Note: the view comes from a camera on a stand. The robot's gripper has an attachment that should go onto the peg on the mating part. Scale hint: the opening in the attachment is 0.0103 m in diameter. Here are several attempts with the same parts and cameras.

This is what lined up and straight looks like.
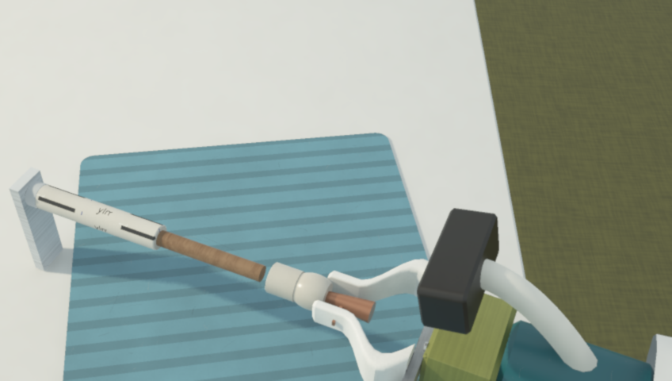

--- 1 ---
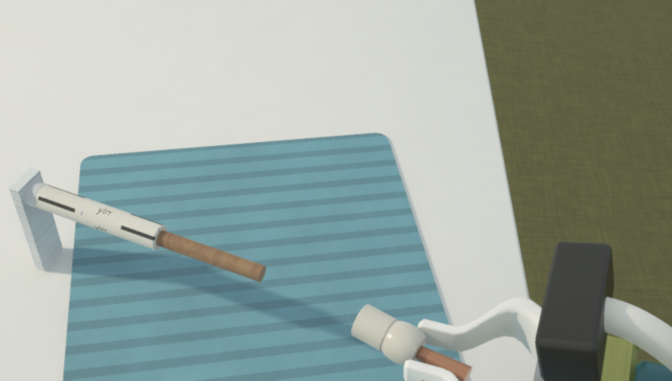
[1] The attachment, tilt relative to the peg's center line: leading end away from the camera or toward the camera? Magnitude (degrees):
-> Away, 5°
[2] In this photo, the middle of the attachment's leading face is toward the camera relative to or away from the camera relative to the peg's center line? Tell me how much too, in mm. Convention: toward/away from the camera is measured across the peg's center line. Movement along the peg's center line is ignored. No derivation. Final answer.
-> Toward, 28.7 mm
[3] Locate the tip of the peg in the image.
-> (262, 273)
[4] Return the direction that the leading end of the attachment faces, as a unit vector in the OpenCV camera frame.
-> [-0.84, -0.41, 0.35]
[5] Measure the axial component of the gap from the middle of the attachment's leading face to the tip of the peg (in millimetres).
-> 65.1 mm

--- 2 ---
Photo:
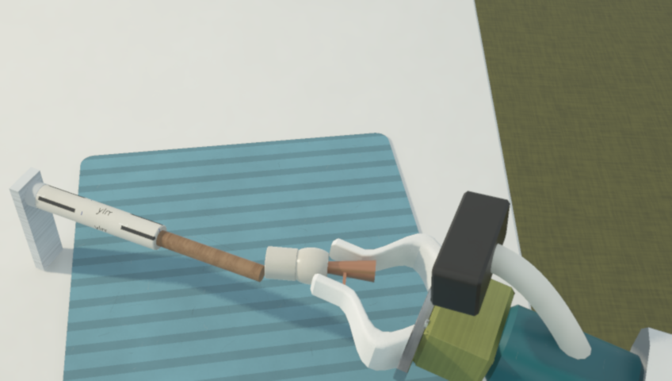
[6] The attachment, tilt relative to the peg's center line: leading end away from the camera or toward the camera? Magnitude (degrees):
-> Toward, 11°
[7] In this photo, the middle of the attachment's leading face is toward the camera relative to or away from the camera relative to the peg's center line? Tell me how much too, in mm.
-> Toward, 8.2 mm
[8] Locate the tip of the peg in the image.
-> (262, 273)
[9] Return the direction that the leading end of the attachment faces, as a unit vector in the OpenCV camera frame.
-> [-1.00, -0.08, 0.03]
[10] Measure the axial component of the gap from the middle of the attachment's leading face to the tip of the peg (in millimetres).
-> 2.7 mm

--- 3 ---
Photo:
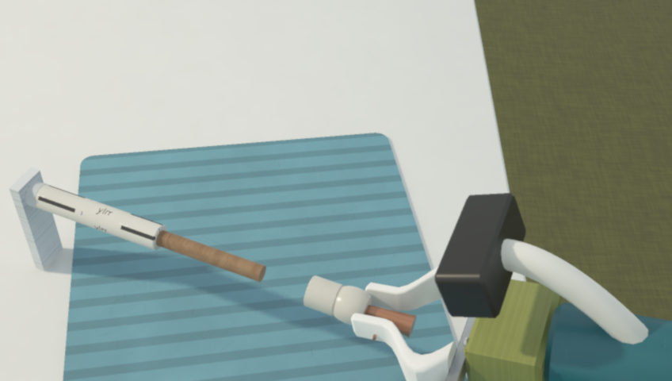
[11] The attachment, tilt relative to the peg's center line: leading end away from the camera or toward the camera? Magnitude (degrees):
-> 0°
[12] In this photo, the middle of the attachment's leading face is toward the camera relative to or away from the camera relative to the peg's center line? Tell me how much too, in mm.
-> 0.0 mm
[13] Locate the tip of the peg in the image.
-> (262, 273)
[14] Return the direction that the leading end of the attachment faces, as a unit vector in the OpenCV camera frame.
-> [-0.93, -0.29, 0.25]
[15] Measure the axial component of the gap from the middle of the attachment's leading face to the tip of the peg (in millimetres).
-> 28.8 mm

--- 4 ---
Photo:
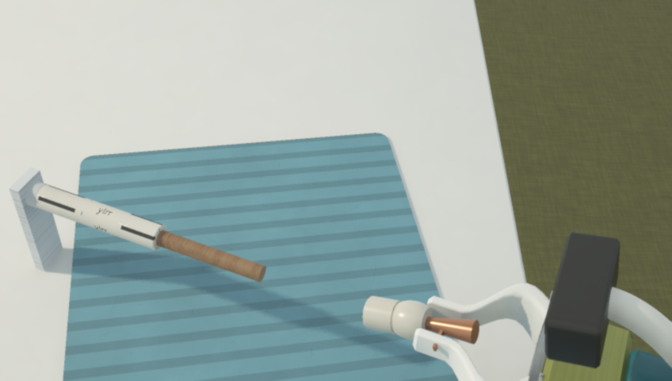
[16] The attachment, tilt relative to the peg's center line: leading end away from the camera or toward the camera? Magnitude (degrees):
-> Away, 17°
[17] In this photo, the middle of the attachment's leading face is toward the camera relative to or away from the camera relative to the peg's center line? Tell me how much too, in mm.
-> Away, 0.1 mm
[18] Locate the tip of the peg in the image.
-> (262, 273)
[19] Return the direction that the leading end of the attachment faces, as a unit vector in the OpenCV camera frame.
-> [-0.87, -0.09, 0.49]
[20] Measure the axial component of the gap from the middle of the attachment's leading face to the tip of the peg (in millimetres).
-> 64.0 mm

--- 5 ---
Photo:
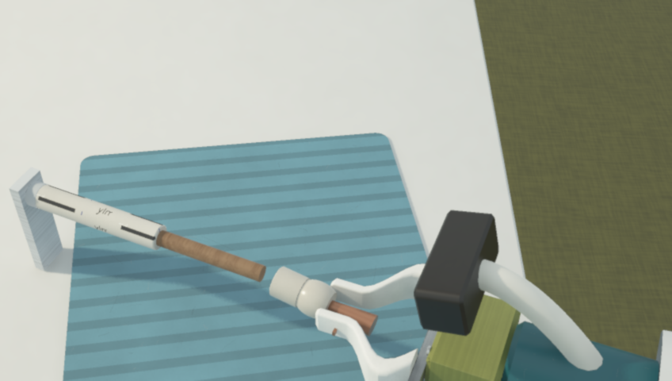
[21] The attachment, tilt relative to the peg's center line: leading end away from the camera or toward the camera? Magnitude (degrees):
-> 0°
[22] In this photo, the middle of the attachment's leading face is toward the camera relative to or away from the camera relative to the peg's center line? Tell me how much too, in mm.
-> Away, 1.2 mm
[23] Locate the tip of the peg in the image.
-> (262, 273)
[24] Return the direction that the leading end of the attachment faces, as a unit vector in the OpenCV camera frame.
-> [-0.89, -0.38, 0.27]
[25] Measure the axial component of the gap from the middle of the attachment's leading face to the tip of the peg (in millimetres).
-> 8.9 mm

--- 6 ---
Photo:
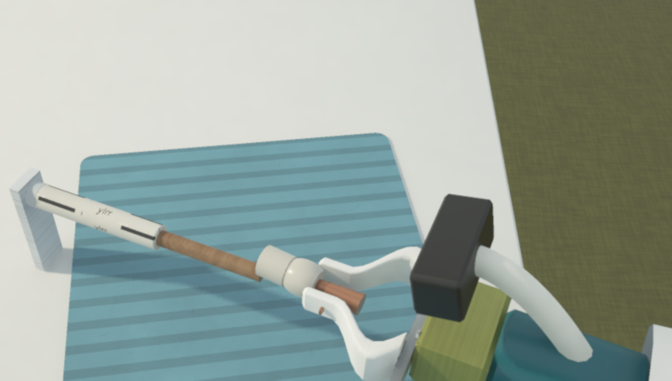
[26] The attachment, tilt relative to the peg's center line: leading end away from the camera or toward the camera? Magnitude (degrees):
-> Away, 1°
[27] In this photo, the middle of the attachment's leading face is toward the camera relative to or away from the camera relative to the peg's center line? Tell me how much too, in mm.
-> Toward, 10.7 mm
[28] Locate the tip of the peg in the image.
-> (262, 273)
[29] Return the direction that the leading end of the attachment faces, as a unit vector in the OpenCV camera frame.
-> [-0.89, -0.37, 0.28]
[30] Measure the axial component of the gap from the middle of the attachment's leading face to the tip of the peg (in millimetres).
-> 1.3 mm

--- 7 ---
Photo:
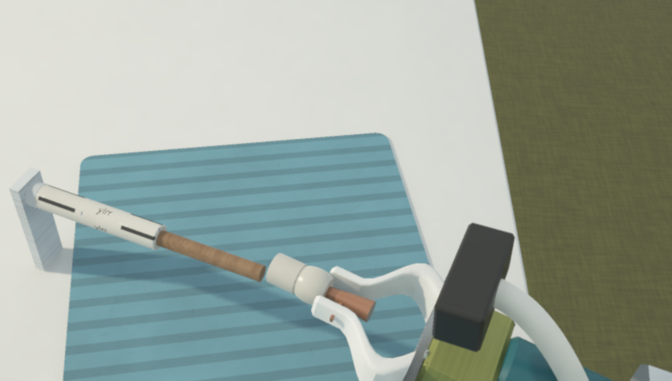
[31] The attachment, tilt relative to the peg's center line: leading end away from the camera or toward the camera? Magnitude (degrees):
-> 0°
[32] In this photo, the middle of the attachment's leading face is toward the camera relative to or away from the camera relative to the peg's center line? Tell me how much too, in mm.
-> Toward, 3.7 mm
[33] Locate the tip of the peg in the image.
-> (262, 273)
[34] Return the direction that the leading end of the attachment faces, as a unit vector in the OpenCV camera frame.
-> [-0.89, -0.37, 0.26]
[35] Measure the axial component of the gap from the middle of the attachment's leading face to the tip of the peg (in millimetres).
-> 6.2 mm
